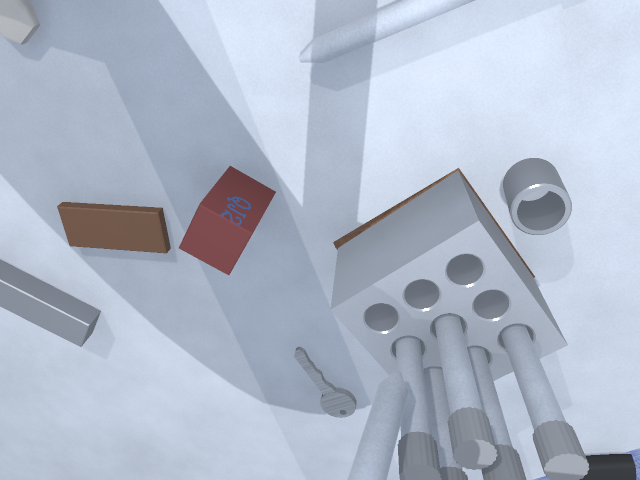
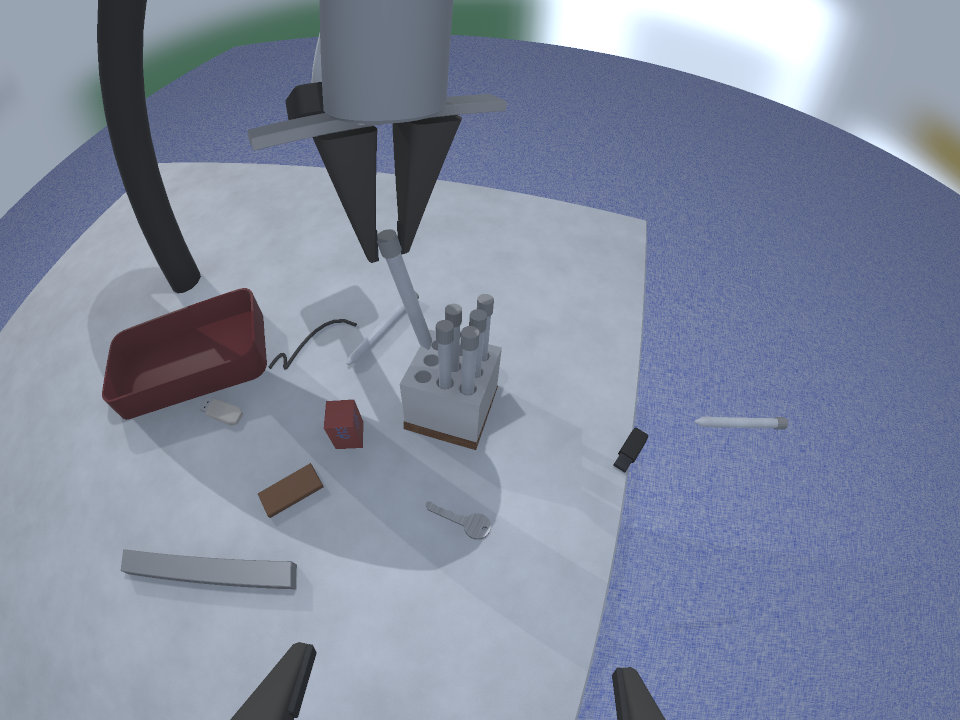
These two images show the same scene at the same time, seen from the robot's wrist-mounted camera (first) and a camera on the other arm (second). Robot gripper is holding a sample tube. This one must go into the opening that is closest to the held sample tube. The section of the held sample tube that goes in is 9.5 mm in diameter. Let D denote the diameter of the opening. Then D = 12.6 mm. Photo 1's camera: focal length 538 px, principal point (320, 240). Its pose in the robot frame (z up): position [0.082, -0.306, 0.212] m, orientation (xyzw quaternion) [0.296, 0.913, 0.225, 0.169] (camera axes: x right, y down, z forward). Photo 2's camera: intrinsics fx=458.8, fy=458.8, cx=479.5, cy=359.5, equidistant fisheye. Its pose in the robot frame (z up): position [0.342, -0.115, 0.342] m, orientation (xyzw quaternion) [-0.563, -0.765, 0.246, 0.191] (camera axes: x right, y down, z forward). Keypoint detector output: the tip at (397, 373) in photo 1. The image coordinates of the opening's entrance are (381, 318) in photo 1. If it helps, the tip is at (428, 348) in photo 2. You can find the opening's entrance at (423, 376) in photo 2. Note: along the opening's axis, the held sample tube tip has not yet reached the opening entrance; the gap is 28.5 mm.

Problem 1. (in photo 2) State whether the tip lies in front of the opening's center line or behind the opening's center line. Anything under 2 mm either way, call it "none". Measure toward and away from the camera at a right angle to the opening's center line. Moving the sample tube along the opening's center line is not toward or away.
none

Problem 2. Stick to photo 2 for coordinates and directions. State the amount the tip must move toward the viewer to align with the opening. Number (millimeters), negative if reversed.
1

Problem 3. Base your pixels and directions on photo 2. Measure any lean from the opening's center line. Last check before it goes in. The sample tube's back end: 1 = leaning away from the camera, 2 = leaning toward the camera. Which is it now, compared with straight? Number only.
2

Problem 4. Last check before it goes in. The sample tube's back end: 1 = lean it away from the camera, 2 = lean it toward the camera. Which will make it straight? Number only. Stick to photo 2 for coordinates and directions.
1

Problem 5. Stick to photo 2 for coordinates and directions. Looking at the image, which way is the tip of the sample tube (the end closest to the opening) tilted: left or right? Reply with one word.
right

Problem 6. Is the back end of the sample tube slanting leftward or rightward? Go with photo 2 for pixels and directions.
It slants leftward.

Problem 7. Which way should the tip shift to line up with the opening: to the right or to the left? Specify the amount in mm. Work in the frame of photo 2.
left, 5 mm

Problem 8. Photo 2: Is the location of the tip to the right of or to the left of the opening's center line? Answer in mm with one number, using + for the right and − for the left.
5
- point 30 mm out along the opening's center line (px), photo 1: (382, 373)
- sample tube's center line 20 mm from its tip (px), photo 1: (385, 417)
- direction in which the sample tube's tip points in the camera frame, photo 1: [0.31, -0.42, 0.85]
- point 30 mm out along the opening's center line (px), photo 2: (421, 348)
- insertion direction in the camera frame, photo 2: [-0.05, 0.68, 0.74]
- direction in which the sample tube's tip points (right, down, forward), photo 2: [0.14, 0.58, 0.80]
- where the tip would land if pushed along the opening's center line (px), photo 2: (429, 374)
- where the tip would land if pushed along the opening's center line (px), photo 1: (394, 322)

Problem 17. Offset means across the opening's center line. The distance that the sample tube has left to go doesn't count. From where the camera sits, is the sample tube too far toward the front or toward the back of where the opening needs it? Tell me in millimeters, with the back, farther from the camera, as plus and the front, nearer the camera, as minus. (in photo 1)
+2 mm

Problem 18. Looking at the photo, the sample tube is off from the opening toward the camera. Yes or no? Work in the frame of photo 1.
No
